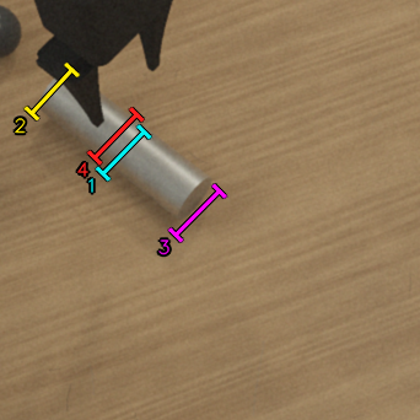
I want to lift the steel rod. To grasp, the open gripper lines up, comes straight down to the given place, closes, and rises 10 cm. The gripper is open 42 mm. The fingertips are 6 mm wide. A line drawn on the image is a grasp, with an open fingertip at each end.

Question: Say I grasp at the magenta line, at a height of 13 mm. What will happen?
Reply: The fingers miss it, and close on air.
